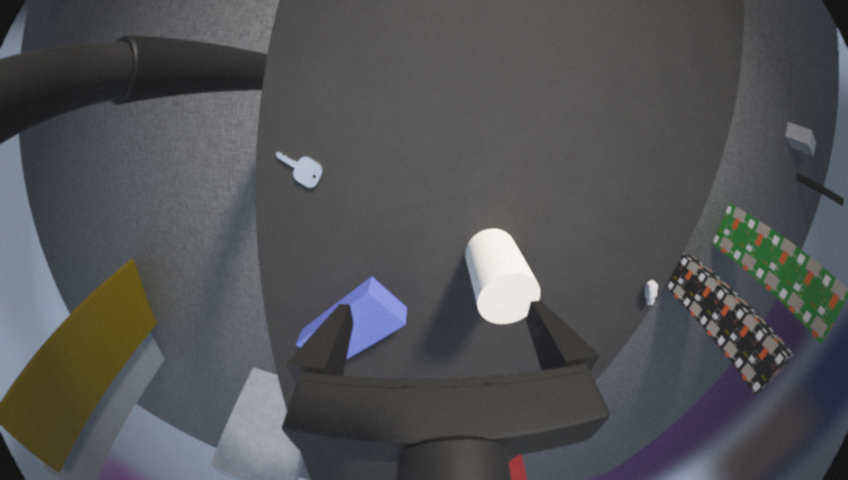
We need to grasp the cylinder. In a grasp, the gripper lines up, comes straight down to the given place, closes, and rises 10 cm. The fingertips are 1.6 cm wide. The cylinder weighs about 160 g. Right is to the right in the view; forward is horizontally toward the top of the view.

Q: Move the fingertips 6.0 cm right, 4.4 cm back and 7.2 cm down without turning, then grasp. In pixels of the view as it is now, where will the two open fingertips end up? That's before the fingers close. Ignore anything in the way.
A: (443, 298) and (555, 293)

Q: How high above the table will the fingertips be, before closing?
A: 5.8 cm

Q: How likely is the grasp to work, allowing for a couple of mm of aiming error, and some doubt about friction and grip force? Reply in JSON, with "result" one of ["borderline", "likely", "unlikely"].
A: {"result": "likely"}
